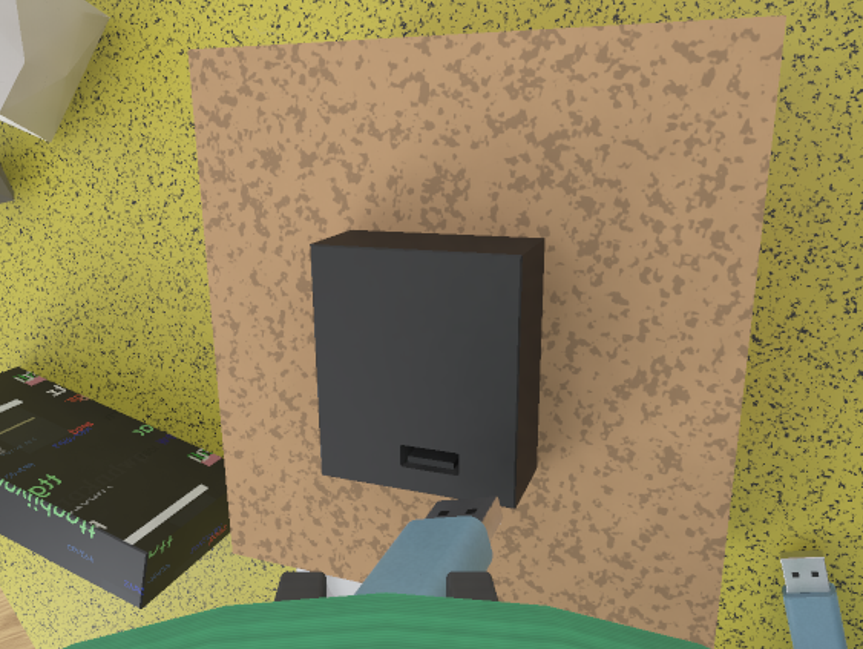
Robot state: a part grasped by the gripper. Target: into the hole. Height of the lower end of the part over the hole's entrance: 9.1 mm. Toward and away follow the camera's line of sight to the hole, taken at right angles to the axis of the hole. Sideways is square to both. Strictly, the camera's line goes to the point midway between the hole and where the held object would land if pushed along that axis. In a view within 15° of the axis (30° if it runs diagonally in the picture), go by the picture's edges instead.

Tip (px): [469, 509]
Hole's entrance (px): [429, 460]
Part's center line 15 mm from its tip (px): [443, 550]
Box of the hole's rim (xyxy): [400, 444, 459, 476]
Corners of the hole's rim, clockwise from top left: [400, 444], [459, 453], [459, 476], [400, 466]
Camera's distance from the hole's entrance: 15.8 cm
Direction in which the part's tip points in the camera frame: [0.39, -0.27, 0.88]
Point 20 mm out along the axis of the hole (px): [390, 506]
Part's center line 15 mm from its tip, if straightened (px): [443, 550]
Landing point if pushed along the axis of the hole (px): [483, 487]

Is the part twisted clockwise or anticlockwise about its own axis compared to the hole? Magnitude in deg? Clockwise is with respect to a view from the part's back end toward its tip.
15 degrees anticlockwise

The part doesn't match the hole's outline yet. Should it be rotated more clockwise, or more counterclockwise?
It should be rotated more clockwise.
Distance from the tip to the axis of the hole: 12 mm
